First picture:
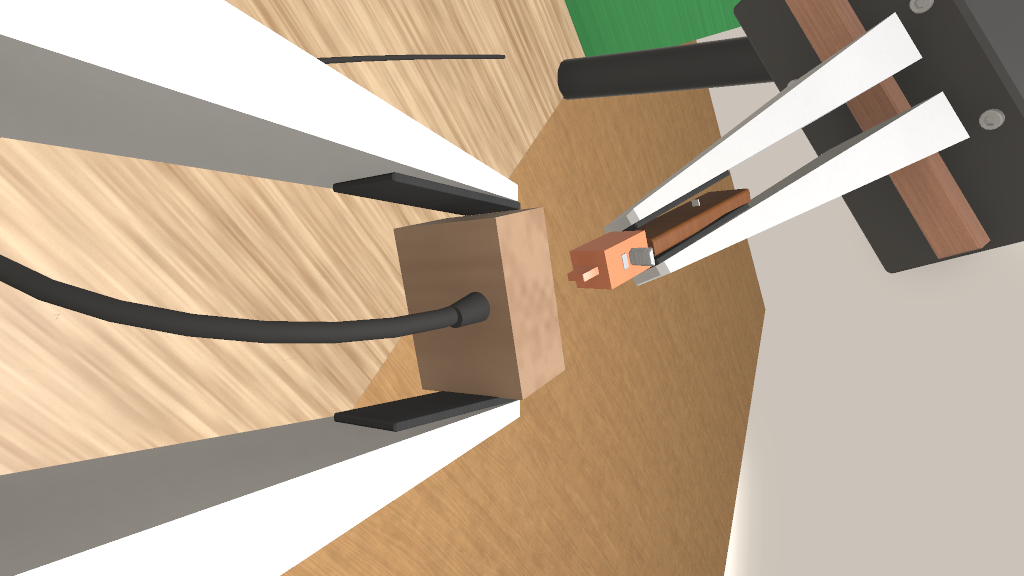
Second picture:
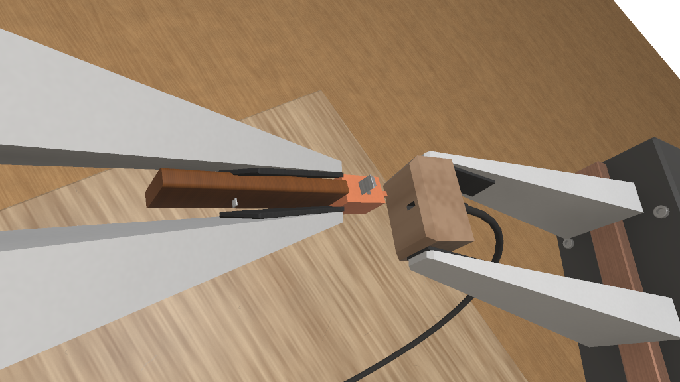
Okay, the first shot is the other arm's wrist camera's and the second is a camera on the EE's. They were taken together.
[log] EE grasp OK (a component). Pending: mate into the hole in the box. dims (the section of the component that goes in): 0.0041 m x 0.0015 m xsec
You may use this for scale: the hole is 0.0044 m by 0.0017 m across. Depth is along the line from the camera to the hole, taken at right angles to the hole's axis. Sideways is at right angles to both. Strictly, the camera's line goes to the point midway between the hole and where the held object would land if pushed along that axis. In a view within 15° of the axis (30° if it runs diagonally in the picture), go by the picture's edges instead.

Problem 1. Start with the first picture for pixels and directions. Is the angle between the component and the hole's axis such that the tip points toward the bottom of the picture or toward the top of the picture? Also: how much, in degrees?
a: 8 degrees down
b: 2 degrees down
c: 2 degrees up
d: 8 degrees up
b
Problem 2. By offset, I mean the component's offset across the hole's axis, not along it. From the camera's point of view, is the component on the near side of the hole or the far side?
The near side.
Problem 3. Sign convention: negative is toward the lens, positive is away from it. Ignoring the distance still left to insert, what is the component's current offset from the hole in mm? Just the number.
-2.2
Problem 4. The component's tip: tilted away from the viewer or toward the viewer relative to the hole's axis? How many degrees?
15 degrees away
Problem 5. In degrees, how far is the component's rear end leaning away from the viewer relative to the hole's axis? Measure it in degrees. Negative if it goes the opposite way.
-15
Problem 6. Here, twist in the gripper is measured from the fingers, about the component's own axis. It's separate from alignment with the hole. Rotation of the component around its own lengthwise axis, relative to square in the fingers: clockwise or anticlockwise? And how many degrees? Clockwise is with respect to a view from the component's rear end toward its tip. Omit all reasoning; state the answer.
22 degrees anticlockwise
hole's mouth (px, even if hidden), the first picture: [530, 284]
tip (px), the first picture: [575, 277]
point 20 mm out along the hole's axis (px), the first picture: [581, 262]
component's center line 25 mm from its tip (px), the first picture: [647, 239]
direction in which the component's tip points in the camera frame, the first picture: [-0.70, 0.34, -0.62]
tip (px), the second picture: [382, 196]
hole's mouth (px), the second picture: [410, 205]
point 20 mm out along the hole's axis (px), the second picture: [353, 203]
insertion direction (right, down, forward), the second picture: [0.91, 0.05, 0.42]
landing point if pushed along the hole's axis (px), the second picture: [414, 197]
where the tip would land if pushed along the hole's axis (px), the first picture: [545, 291]
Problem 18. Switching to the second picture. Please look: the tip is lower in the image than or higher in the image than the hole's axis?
higher
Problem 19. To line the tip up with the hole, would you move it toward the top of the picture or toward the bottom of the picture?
down
